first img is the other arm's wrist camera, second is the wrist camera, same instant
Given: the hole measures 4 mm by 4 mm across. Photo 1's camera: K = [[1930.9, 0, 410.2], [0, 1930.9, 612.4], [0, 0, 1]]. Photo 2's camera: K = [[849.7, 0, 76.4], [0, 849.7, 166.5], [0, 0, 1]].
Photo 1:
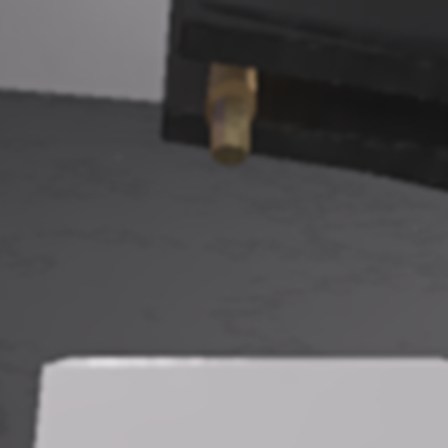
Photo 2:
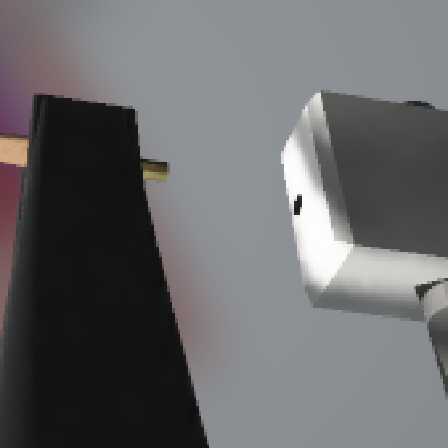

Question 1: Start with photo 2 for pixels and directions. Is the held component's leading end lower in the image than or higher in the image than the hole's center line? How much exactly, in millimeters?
Higher, 2.4 mm

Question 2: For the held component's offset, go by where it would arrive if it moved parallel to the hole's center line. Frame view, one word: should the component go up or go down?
down

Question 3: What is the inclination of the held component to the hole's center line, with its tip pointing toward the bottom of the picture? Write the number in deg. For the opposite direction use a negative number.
0.2

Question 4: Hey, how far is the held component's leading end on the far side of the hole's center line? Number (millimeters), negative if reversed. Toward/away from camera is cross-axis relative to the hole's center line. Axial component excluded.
2.6

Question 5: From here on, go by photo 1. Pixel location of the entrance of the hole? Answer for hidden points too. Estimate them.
[257, 378]

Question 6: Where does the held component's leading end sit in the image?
[229, 155]

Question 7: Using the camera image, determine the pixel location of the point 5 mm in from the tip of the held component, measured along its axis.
[230, 113]

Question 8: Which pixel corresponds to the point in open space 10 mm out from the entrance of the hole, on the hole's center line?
[260, 286]

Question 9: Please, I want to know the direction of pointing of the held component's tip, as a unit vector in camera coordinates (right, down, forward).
[0.01, 0.91, -0.41]

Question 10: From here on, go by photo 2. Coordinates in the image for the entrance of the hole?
[298, 204]

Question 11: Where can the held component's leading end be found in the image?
[166, 172]

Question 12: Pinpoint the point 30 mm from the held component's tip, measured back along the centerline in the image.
[5, 148]

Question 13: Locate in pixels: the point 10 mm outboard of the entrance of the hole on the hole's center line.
[246, 196]

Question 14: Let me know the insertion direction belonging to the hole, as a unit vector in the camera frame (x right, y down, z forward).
[0.99, 0.14, 0.09]

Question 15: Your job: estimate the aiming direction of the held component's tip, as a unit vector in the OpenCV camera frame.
[0.99, 0.15, 0.08]

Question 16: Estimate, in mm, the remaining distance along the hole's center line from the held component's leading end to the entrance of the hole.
25.0 mm

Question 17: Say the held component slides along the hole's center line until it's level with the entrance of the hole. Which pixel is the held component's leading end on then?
[295, 191]

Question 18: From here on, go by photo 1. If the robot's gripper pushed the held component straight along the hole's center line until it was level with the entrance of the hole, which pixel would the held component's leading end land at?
[218, 377]
